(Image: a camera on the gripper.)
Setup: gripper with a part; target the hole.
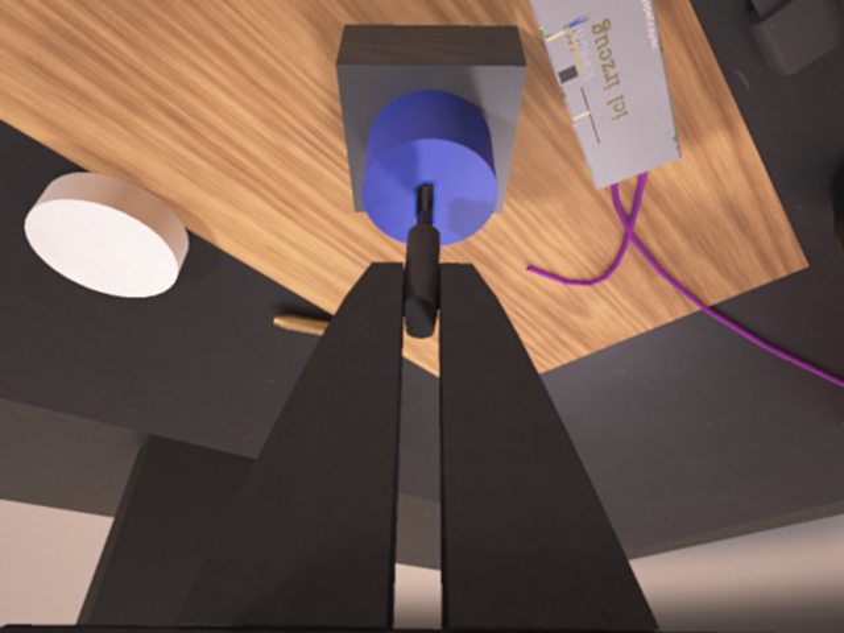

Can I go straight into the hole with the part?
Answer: Yes. It's lined up and straight, so slide it straight in.

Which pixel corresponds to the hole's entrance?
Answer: [425, 203]

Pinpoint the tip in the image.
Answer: [424, 228]

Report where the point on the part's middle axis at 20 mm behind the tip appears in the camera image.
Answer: [422, 280]

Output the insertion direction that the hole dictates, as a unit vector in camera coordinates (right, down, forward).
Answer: [0.01, -0.79, 0.61]

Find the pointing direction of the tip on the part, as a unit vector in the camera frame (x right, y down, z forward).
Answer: [0.04, -0.78, 0.63]

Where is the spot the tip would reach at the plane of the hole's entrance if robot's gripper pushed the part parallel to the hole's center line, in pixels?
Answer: [425, 202]
